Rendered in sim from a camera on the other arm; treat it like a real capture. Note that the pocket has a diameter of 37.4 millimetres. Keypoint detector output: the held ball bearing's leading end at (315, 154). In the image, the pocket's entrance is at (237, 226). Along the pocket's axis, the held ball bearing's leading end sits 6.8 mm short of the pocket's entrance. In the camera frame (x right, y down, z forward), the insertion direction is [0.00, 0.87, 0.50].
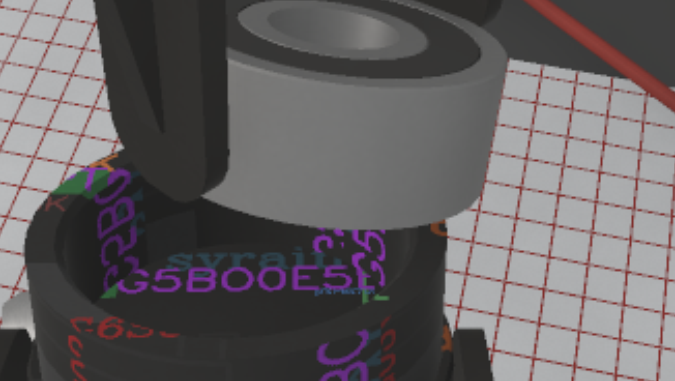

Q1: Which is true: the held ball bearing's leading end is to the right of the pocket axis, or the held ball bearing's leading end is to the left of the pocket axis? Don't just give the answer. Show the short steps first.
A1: Leading end at (315, 154), pocket at (237, 226)
Gap along the axis ≈ 6.8 mm
Pushed straight in, it lands at (315, 208)
Its miss has a component of 78.8 px right
Scale that way ≈ 9.11 px/mm
Offset = 78.8 / 9.11 = 8.6 mm
Final answer: right
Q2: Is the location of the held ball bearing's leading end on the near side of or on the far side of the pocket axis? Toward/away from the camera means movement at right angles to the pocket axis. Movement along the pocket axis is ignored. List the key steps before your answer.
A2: Leading end at (315, 154), pocket at (237, 226)
Gap along the axis ≈ 6.8 mm
Pushed straight in, it lands at (315, 208)
Its miss has a component of 16.4 px to the far side
Scale that way ≈ 4.89 px/mm
Offset = 16.4 / 4.89 = 3.4 mm
Final answer: far side
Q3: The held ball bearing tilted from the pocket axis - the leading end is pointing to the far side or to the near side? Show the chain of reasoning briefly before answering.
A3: Leading end at (315, 154)
10 mm back along its center line: (327, 68)
If it were straight, that would be at (314, 72)
The difference has a component of 5.4 px to the far side
At about 4.2 px/mm, that's 5.4 / 4.2 = 1.3 mm
Its tail end leans asin(1.3 / 10) = 7° that way, so its leading end points to the near side
Final answer: near side
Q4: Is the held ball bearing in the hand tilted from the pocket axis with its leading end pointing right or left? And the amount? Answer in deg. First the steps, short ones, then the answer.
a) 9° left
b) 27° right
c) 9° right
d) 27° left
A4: Leading end at (315, 154)
10 mm back along its center line: (327, 68)
If it were straight, that would be at (314, 72)
The difference has a component of 14.1 px right
At about 9.49 px/mm, that's 14.1 / 9.49 = 1.5 mm
Its tail end leans asin(1.5 / 10) = 9° that way, so its leading end points left
Final answer: a
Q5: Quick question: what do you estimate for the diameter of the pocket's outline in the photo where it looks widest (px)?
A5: 347
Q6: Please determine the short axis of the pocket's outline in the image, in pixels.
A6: 187
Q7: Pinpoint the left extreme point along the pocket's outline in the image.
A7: (64, 232)
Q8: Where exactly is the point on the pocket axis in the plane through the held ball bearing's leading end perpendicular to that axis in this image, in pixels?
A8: (235, 172)
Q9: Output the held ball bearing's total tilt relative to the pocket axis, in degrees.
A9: 11
